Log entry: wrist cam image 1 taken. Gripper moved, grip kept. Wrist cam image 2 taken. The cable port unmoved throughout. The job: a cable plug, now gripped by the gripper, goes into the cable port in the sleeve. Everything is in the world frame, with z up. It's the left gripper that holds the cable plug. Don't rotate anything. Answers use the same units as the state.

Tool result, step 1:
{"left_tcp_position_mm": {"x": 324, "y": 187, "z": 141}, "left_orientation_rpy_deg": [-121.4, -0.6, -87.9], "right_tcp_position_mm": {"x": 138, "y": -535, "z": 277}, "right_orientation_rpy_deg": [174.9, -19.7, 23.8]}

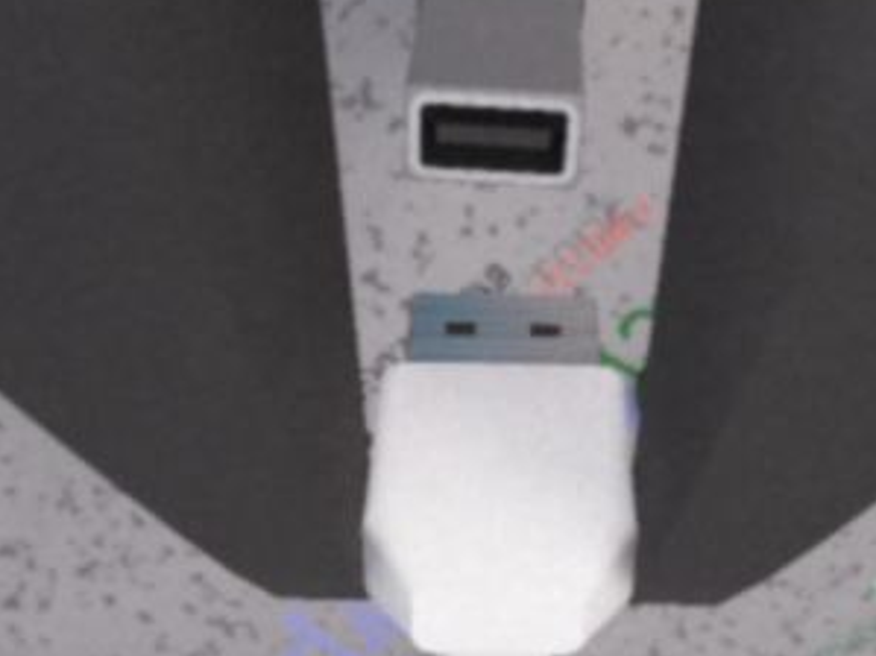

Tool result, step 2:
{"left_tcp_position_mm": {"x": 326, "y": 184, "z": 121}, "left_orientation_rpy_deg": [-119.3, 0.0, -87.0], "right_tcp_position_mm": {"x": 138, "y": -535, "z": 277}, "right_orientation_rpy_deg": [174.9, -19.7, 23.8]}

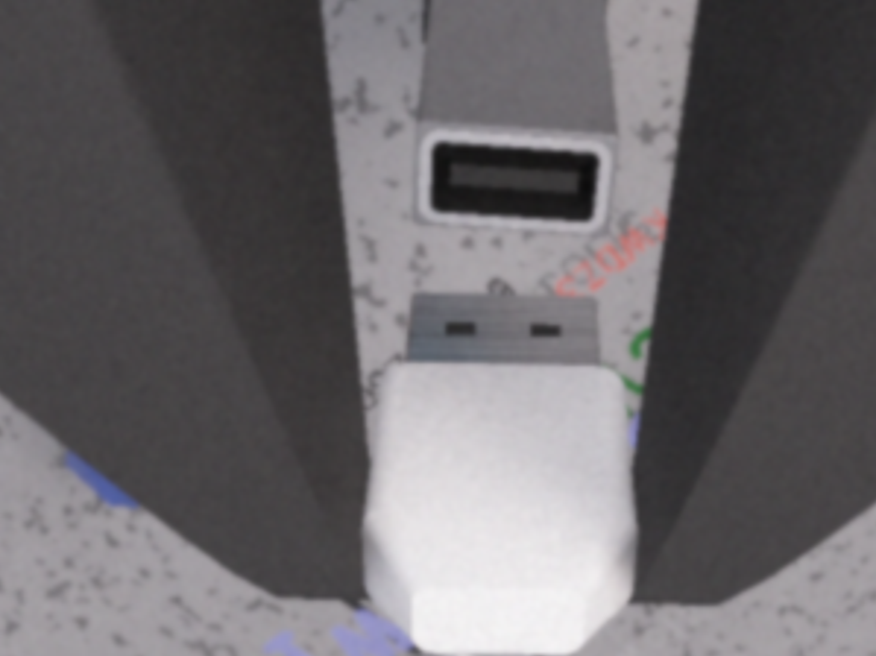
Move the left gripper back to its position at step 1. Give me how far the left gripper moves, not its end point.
{"x": -2, "y": 3, "z": 20}
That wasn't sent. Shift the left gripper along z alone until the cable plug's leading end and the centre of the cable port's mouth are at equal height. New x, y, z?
{"x": 326, "y": 184, "z": 96}
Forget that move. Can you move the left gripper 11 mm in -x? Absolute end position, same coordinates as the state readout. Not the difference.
{"x": 315, "y": 184, "z": 121}
